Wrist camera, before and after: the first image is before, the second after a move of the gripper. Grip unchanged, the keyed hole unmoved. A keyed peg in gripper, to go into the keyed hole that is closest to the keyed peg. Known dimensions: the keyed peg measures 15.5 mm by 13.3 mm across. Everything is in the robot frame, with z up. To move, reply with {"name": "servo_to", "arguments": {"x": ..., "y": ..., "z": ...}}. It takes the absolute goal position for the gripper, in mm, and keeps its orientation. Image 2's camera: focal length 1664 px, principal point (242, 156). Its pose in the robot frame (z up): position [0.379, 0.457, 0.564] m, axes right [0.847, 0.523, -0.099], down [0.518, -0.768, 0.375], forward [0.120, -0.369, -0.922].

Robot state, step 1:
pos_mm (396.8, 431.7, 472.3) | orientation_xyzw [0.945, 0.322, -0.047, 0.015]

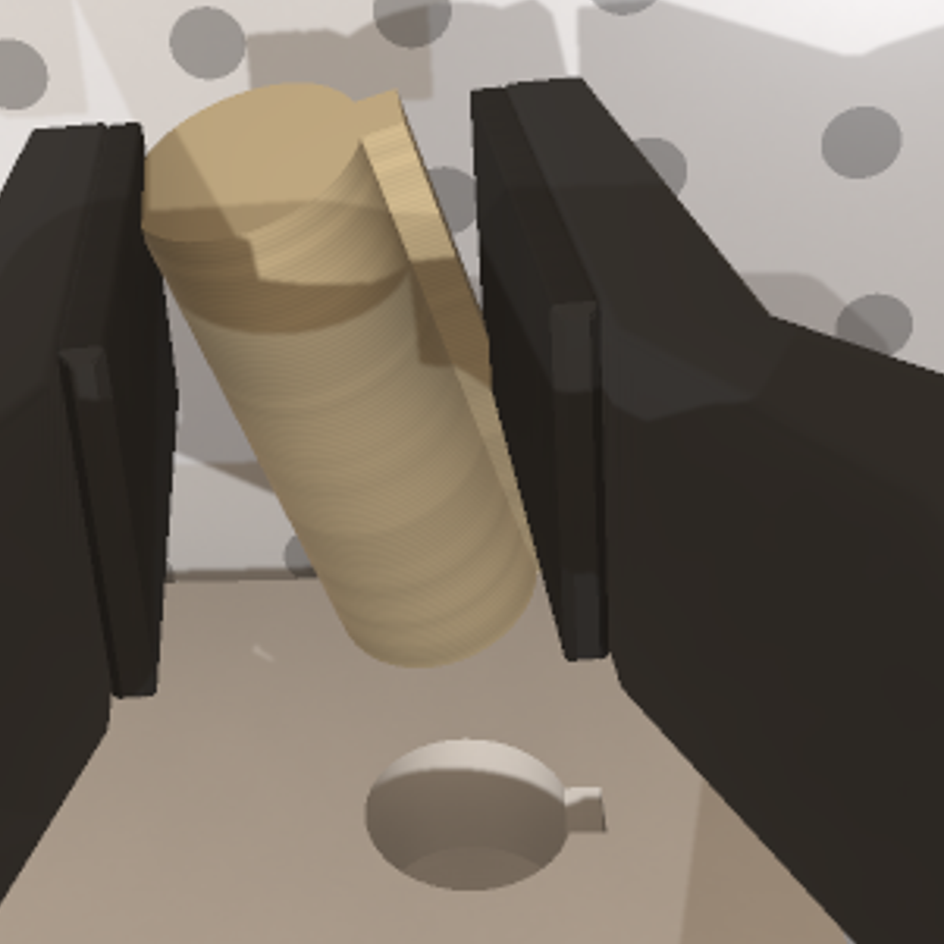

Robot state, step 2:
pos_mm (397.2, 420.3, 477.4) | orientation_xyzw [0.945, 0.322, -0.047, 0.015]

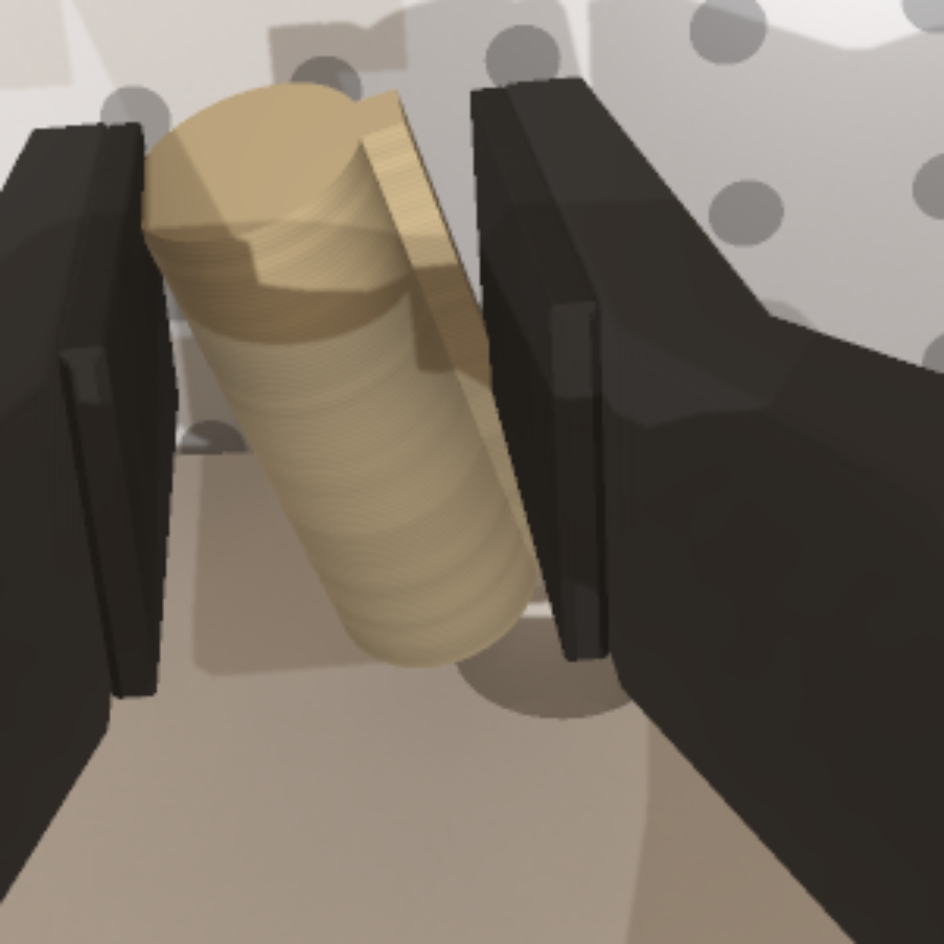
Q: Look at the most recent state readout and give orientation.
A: [0.945, 0.322, -0.047, 0.015]
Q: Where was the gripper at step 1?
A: (396.8, 431.7, 472.3)
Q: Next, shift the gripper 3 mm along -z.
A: {"name": "servo_to", "arguments": {"x": 397.2, "y": 420.3, "z": 474.4}}
